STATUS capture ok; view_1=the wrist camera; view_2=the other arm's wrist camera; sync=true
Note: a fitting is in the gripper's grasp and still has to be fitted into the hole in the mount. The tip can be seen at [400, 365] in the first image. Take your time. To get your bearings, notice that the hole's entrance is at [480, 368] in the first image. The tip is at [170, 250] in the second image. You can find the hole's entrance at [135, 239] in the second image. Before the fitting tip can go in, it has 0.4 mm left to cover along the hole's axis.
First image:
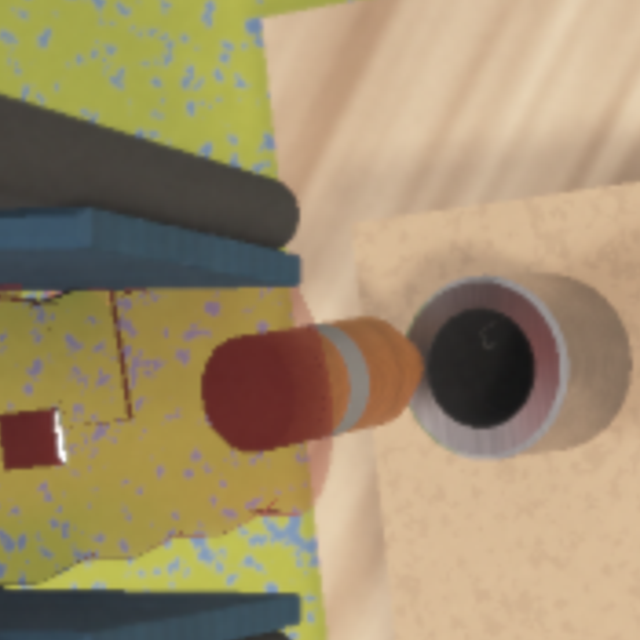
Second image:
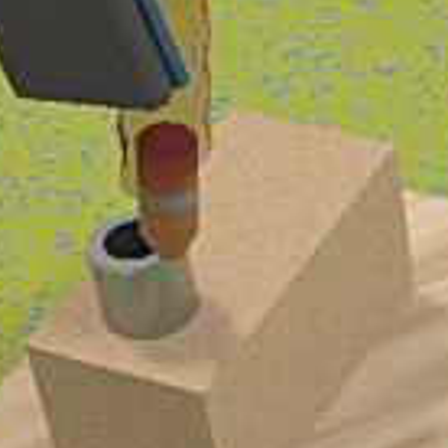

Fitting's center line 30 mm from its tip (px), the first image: [100, 423]
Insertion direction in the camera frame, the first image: [0.44, -0.06, 0.90]
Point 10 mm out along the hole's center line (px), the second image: [119, 174]
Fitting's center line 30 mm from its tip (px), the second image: [162, 41]
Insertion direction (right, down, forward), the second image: [0.08, 0.73, 0.68]
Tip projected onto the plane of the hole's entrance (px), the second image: [171, 253]
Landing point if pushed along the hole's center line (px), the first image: [403, 365]

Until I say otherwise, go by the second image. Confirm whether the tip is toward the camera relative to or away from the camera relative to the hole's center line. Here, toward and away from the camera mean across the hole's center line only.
Toward

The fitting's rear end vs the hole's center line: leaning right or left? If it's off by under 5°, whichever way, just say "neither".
Right

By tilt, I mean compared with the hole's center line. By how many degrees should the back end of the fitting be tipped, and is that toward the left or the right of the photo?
8.1°, toward the left.
